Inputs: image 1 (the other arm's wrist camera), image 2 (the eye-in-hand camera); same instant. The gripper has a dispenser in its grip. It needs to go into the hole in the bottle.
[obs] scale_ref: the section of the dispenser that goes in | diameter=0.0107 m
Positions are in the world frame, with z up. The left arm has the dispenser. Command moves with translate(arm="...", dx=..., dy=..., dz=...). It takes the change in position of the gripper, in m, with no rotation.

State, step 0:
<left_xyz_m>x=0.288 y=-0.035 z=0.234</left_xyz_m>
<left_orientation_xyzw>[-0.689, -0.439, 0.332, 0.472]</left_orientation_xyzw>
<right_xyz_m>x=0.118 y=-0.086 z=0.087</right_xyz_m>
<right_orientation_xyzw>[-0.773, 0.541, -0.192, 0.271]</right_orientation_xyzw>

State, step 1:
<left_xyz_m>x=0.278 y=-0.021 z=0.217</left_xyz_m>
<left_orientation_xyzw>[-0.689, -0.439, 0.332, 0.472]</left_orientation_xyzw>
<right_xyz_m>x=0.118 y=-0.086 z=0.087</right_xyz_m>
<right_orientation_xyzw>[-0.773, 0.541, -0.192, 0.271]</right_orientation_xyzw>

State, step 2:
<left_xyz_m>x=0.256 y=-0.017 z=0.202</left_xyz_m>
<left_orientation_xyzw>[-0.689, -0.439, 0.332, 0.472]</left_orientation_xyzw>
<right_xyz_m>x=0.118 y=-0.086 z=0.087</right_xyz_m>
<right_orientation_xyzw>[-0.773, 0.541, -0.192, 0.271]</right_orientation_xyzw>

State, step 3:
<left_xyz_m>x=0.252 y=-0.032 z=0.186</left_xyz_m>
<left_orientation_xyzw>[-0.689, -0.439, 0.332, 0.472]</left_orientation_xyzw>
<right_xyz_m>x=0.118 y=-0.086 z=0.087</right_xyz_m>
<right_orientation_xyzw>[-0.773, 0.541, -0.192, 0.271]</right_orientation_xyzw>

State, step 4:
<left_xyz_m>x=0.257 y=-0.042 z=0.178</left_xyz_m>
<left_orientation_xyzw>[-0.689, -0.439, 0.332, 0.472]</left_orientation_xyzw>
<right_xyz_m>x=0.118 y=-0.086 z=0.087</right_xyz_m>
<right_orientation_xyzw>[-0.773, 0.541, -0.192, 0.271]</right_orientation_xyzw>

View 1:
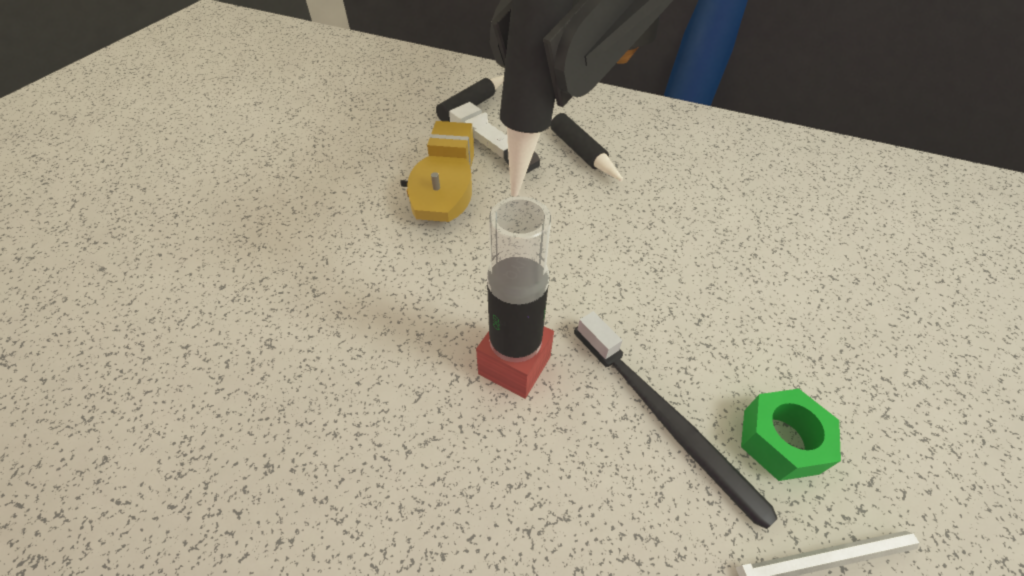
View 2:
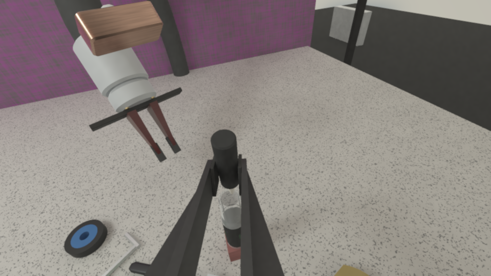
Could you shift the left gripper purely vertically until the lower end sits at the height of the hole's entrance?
translate(arm="left", dx=0.000, dy=0.000, dz=-0.007)
